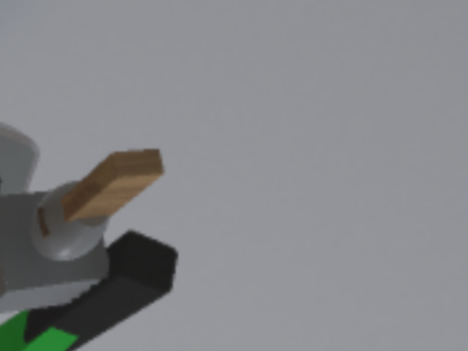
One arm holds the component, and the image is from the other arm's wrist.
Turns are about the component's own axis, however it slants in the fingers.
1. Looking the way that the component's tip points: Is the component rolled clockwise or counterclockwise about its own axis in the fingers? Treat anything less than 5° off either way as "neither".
Clockwise
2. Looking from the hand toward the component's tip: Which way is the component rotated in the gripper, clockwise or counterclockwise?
Clockwise
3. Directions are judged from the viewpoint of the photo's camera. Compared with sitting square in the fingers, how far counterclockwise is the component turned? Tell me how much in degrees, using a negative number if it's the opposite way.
26.9
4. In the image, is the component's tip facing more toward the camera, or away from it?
Toward
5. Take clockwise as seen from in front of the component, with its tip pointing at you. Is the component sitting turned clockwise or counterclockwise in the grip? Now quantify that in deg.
26.9° counterclockwise
